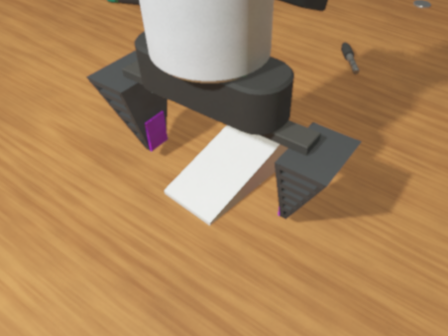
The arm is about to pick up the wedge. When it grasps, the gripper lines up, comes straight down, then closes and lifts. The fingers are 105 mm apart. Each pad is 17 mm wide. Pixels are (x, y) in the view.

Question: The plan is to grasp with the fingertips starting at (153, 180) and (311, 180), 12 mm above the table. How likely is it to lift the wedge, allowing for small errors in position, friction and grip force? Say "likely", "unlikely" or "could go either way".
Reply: unlikely
